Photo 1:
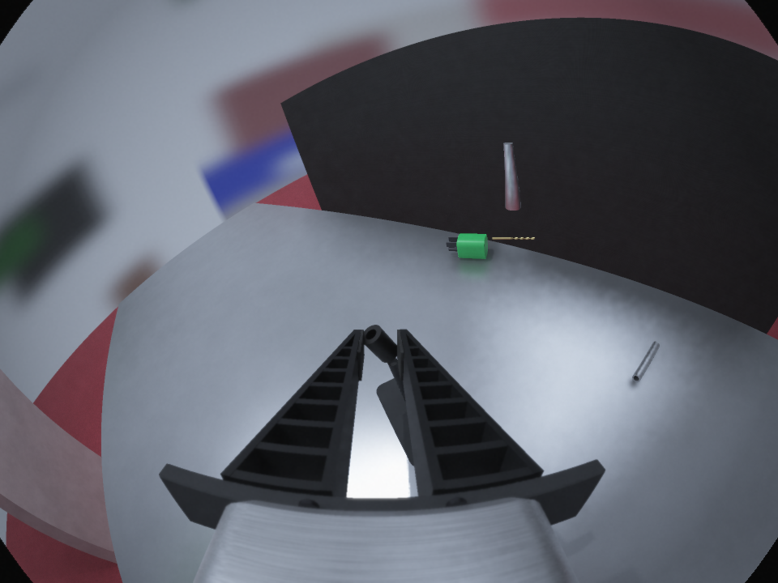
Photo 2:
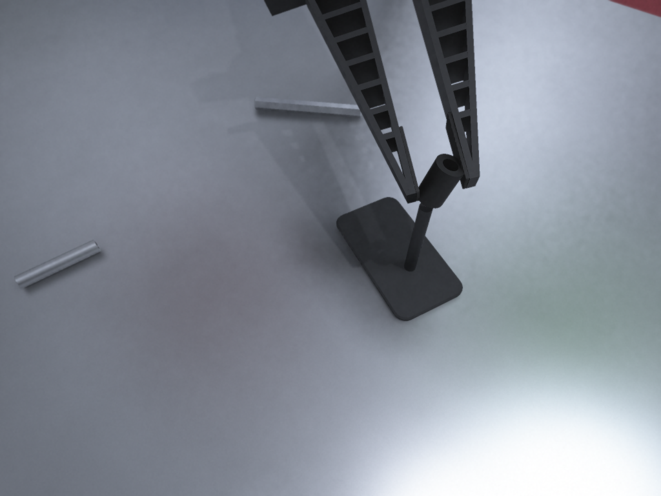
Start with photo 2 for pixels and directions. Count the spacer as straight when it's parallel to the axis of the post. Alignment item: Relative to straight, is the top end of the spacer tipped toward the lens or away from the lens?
The top end is tipped 8° away from the lens.
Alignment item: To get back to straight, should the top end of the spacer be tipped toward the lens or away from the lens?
The top end should be tipped 8° toward the lens.
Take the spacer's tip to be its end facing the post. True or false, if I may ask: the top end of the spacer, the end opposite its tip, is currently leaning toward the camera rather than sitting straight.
False
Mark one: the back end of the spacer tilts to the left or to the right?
right
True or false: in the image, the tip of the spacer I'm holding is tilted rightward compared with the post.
False
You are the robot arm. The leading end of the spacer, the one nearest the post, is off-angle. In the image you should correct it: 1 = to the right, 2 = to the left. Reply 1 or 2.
1
